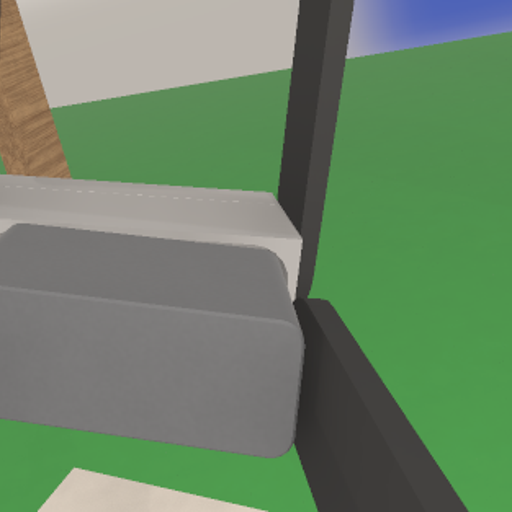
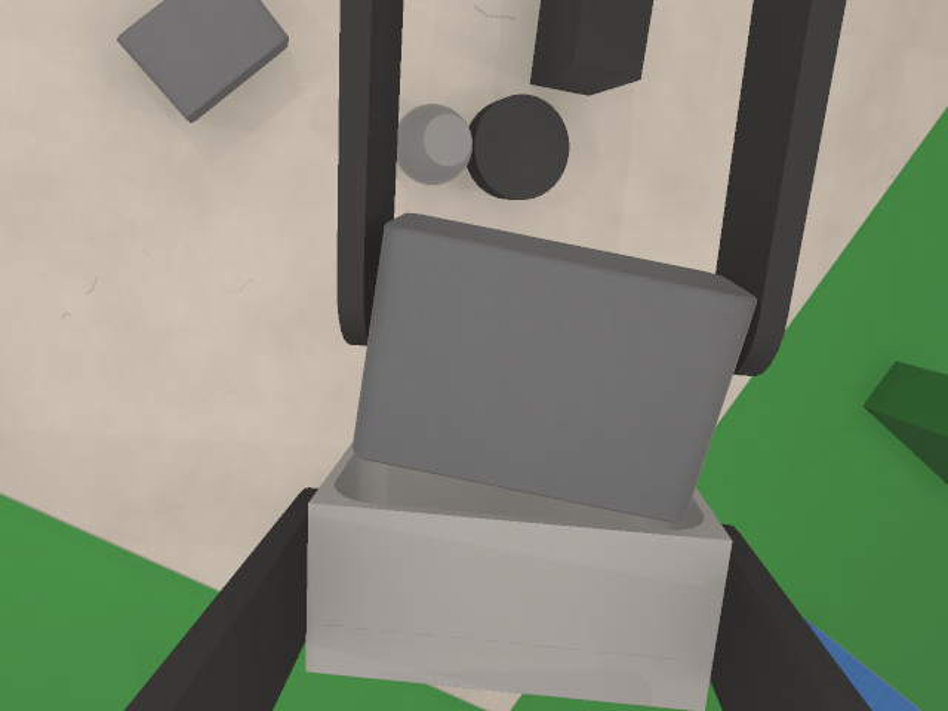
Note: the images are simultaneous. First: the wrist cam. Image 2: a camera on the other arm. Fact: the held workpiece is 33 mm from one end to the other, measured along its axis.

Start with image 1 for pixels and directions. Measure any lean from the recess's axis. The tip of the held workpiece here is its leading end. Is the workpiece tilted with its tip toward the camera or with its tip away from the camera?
It's tilted 6° with its tip away from the camera.
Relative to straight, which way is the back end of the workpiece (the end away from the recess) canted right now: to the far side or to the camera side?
Camera side
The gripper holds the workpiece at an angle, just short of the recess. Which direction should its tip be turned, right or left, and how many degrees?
Left, 7 degrees
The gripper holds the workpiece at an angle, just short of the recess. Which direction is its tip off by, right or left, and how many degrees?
Right, 7 degrees
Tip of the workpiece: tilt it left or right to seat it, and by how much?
Left by 7°
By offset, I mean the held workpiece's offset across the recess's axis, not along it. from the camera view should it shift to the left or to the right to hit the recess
to the left
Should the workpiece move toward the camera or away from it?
away
